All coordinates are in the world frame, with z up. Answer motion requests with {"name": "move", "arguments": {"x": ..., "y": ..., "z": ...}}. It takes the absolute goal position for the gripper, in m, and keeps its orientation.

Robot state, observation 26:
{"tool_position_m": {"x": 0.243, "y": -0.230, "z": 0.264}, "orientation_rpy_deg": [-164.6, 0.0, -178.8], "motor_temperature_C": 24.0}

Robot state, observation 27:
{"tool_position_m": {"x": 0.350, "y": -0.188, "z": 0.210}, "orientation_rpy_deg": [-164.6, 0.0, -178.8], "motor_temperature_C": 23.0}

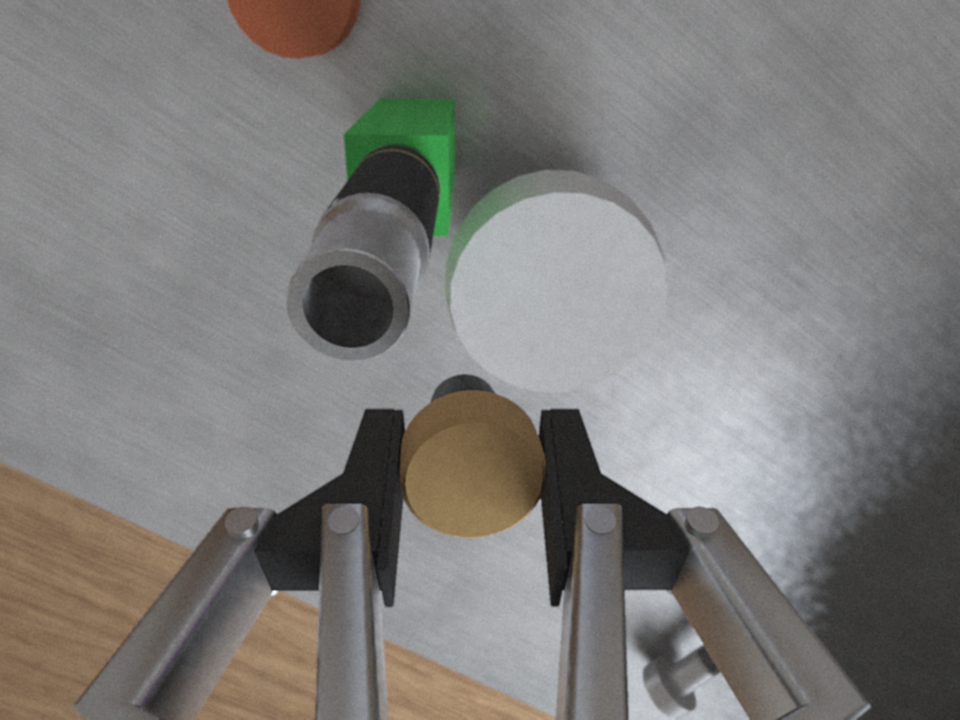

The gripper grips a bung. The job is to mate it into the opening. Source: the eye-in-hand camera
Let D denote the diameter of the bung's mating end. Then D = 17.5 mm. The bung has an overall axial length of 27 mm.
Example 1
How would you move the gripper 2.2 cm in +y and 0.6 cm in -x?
{"name": "move", "arguments": {"x": 0.344, "y": -0.166, "z": 0.210}}
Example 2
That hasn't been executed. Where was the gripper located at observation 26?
{"x": 0.243, "y": -0.230, "z": 0.264}
